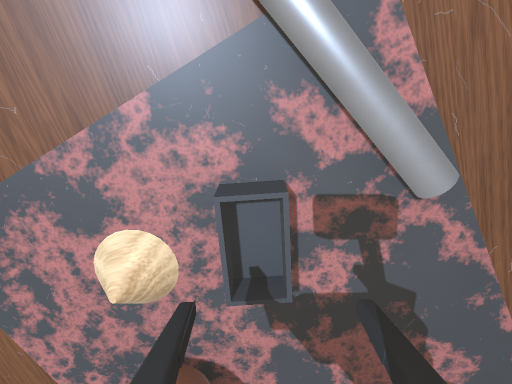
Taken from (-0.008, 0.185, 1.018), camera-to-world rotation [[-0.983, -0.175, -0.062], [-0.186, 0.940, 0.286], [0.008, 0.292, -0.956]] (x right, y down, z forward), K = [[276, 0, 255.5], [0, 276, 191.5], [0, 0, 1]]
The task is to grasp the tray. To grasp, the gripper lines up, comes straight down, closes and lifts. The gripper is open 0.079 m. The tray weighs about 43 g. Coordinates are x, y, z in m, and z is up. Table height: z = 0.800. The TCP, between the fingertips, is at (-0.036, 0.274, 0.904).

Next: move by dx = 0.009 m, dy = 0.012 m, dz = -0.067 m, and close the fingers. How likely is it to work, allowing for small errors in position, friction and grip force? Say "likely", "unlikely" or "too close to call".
unlikely
